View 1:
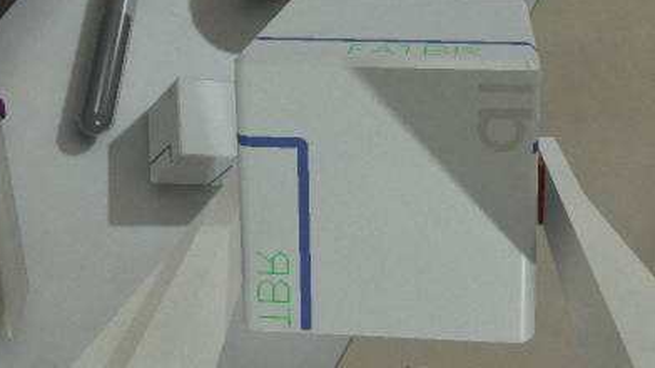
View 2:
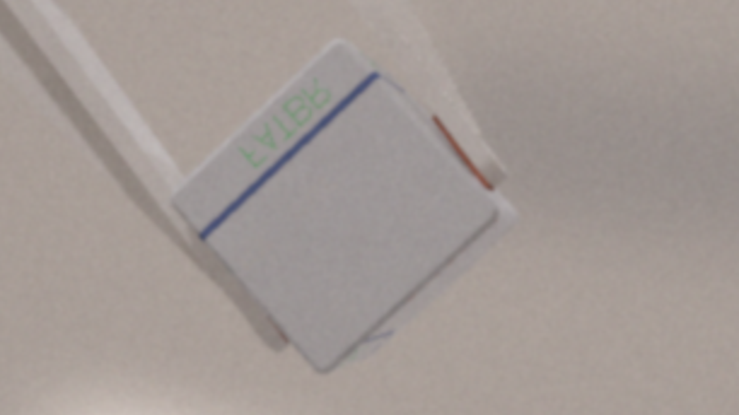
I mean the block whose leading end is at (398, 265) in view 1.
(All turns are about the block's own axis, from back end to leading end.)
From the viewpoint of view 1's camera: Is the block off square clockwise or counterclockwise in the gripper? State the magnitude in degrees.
clockwise, 5 deg
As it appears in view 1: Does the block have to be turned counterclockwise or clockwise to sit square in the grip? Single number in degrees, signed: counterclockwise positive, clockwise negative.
5
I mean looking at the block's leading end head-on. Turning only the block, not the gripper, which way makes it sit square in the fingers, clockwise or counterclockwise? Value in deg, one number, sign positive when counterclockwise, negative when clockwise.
-5
